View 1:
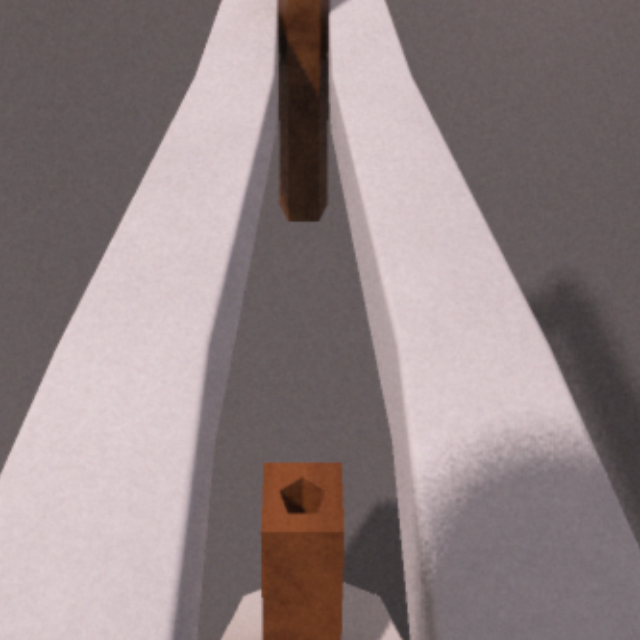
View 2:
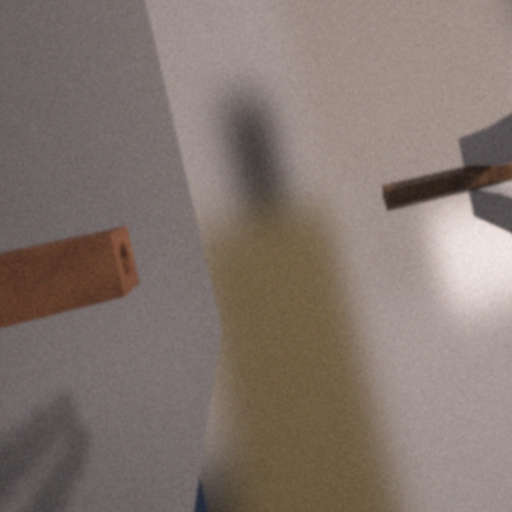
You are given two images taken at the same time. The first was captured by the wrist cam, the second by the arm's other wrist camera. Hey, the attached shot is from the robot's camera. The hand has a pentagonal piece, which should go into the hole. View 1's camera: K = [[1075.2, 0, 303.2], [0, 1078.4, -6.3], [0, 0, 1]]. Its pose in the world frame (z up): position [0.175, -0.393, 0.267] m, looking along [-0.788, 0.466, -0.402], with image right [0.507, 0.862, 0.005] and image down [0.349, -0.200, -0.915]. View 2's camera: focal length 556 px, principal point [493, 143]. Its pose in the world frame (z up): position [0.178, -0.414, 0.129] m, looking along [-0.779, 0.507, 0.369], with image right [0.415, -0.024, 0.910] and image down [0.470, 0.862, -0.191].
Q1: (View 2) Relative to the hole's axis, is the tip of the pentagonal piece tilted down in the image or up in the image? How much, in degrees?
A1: 0 degrees

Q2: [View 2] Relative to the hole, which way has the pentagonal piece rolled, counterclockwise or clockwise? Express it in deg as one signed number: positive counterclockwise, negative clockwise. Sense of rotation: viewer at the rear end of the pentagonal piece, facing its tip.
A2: 0

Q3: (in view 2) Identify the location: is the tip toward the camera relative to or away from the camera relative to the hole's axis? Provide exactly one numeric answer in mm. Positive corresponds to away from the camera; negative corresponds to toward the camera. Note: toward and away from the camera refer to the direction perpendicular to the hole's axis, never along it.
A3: 0.1
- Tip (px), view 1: [303, 209]
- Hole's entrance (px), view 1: [302, 496]
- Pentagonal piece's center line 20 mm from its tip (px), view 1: [303, 108]
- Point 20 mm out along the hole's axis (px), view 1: [303, 419]
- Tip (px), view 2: [385, 198]
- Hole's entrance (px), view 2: [125, 259]
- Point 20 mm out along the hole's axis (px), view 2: [211, 239]
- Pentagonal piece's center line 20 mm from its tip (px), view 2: [447, 183]
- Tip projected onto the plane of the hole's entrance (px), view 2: [125, 258]
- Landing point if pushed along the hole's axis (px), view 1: [301, 495]
